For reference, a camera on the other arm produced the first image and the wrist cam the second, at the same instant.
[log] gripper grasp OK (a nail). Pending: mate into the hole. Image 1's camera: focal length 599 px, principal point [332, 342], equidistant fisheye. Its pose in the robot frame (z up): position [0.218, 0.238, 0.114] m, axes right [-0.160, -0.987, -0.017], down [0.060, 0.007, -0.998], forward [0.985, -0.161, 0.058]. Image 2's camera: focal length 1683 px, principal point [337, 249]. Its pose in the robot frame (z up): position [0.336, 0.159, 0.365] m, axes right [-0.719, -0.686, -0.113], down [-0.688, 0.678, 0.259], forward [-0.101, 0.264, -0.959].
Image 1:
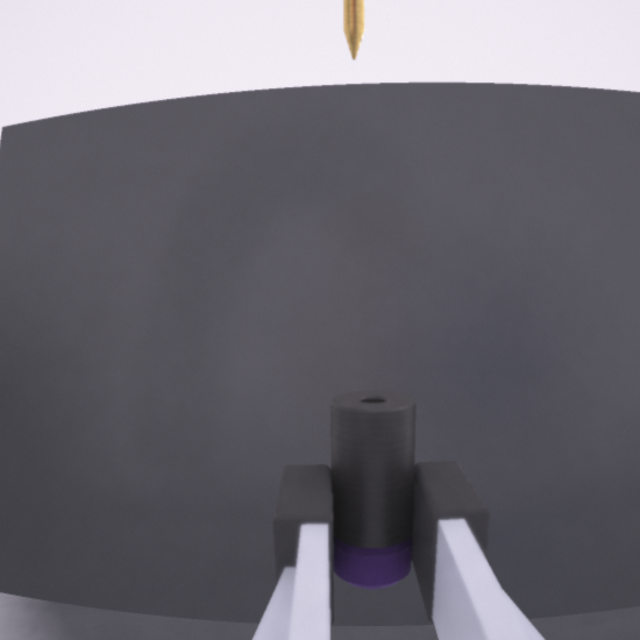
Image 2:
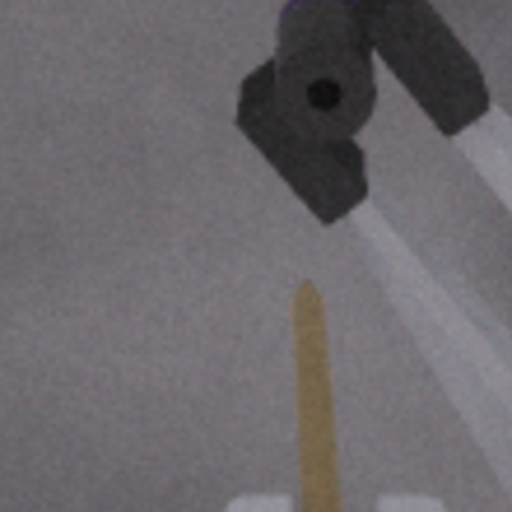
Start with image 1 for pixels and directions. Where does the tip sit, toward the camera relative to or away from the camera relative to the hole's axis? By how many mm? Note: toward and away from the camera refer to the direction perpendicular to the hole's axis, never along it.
0.0 mm
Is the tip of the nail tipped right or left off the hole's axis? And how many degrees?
1° left
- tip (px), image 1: [354, 59]
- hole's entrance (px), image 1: [373, 399]
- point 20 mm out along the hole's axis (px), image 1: [372, 292]
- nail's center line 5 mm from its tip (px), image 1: [353, 35]
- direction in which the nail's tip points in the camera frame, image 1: [0.00, 0.98, 0.18]
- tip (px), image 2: [307, 281]
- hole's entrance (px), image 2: [324, 95]
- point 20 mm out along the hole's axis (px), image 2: [324, 141]
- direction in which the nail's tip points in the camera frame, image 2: [-0.05, -0.43, 0.90]
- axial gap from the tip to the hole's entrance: 63.8 mm
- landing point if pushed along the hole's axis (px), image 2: [309, 105]
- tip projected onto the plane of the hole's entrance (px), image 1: [358, 399]
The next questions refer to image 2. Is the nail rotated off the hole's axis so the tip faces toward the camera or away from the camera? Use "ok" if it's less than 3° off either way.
ok
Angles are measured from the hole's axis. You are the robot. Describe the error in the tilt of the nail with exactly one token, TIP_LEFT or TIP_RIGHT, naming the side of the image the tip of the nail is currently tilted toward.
TIP_LEFT
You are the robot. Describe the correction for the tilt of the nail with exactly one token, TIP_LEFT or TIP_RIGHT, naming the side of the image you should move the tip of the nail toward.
TIP_RIGHT
